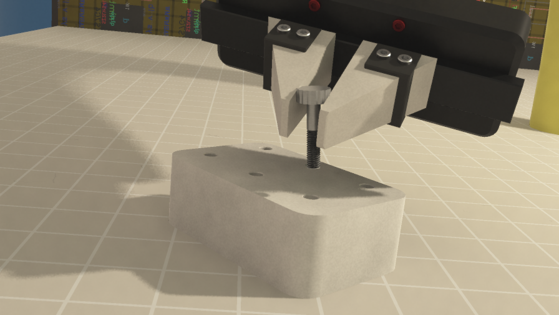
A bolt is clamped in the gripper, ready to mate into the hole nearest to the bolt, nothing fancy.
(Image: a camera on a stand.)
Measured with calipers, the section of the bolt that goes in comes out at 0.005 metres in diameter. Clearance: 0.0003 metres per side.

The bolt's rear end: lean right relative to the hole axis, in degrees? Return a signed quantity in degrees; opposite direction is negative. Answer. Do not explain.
-6
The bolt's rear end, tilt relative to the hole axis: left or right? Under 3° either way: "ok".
Left
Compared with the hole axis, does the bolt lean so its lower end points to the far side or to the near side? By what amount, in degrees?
1° to the far side
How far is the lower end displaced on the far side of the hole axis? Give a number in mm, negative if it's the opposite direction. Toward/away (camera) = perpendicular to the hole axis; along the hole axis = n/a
-1.2
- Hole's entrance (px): (310, 196)
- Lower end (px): (313, 167)
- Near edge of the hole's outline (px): (310, 199)
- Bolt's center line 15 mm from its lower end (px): (313, 126)
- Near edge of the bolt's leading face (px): (313, 169)
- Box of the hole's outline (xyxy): [303, 194, 318, 199]
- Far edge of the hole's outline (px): (311, 194)
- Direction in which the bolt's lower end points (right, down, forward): [0.01, 0.97, 0.26]
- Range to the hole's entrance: 23.2 cm
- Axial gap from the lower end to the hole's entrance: 11.3 mm
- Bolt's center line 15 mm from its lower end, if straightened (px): (318, 126)
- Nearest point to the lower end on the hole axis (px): (314, 166)
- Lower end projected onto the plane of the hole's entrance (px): (310, 197)
